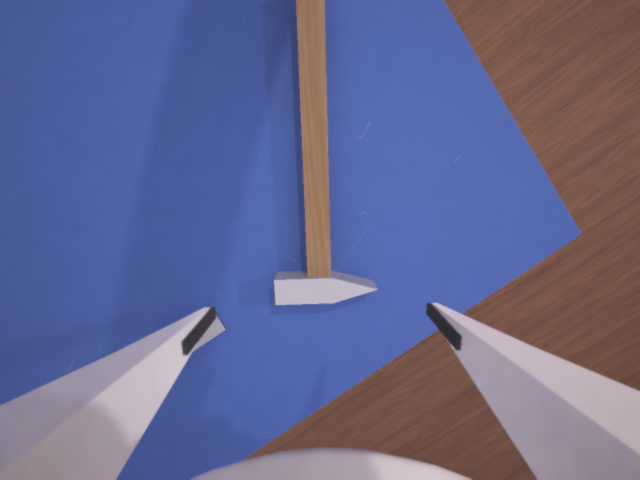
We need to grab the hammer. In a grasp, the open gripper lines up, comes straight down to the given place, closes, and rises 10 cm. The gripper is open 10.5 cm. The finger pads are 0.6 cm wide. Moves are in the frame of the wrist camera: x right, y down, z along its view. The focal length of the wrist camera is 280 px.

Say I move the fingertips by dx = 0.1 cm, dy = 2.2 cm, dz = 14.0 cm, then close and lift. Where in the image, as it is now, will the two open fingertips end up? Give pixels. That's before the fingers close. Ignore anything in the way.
[269, 298] and [374, 296]

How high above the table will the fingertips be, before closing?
1.0 cm

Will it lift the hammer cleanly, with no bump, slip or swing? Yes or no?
No
